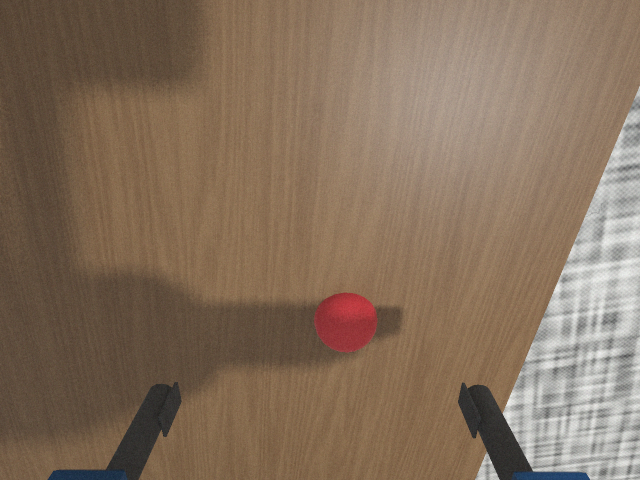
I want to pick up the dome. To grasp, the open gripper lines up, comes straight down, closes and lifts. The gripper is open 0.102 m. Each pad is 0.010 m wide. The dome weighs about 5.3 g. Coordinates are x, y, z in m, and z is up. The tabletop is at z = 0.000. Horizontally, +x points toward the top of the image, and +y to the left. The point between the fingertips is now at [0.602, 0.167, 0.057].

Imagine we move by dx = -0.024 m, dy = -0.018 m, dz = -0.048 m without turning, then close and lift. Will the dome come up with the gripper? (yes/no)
no

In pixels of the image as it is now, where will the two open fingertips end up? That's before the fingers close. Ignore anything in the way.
[255, 353] and [455, 354]
